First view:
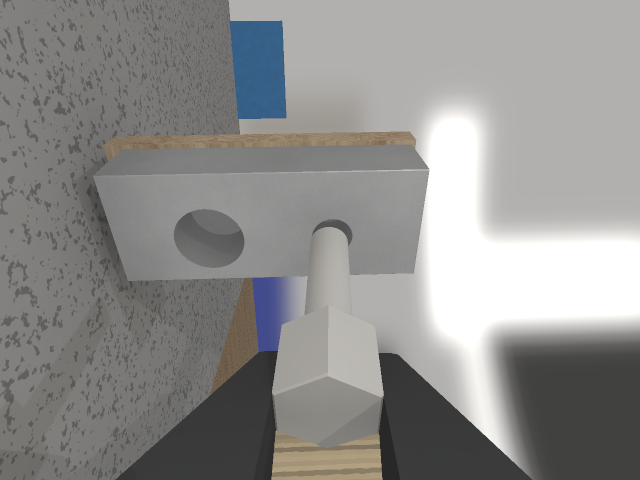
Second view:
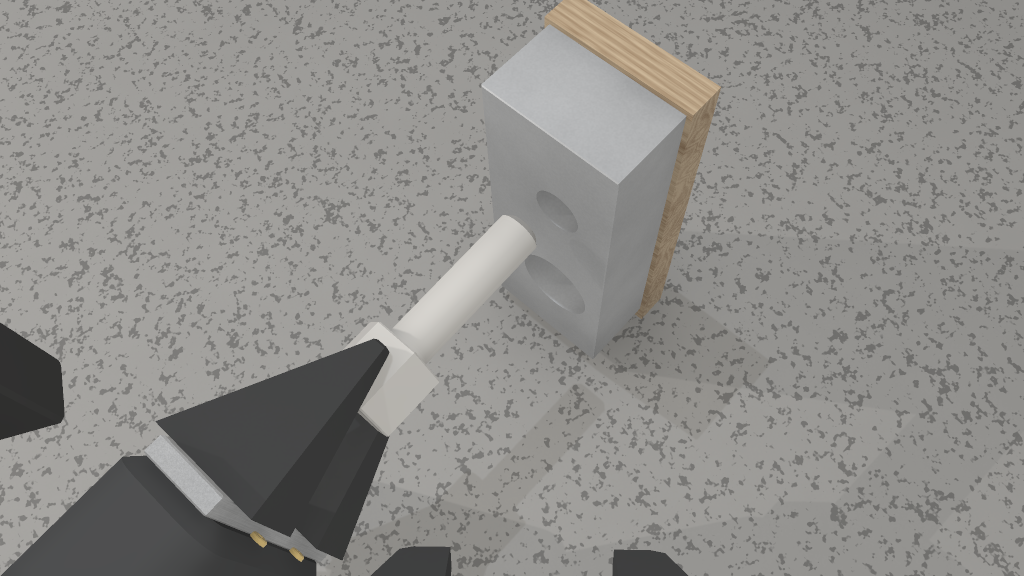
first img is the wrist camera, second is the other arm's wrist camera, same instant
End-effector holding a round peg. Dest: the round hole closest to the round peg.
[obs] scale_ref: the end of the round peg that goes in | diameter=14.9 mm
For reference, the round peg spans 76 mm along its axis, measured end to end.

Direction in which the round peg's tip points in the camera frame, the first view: [0.03, -0.54, 0.84]

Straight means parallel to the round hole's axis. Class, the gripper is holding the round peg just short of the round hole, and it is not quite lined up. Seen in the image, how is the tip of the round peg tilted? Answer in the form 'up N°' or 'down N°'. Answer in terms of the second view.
up 2°

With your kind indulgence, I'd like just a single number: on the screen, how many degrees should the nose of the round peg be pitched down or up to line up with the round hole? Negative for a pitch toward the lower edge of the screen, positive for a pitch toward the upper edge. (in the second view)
-2°

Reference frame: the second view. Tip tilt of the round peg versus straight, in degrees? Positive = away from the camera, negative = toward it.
-3°

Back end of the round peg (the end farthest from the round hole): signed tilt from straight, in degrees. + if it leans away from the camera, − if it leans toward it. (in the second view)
3°
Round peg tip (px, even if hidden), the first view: (329, 240)
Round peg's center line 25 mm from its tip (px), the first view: (328, 279)
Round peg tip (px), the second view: (522, 227)
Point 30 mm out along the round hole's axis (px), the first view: (337, 280)
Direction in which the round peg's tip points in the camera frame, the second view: [0.66, -0.71, 0.25]

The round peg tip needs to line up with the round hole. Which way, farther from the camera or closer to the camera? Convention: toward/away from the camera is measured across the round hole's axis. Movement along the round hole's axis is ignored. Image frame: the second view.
Closer
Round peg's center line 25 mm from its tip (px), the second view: (469, 283)
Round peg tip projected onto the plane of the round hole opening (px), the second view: (544, 206)
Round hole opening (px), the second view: (556, 211)

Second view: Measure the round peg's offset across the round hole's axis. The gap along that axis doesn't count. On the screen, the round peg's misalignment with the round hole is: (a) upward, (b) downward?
(a) upward
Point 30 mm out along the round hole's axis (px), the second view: (492, 275)
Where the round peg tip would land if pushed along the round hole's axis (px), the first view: (327, 226)
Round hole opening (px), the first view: (332, 236)

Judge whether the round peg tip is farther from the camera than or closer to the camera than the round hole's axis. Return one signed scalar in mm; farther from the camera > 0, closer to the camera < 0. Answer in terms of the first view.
-5

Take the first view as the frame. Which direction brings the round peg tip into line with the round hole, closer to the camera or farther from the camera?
Farther
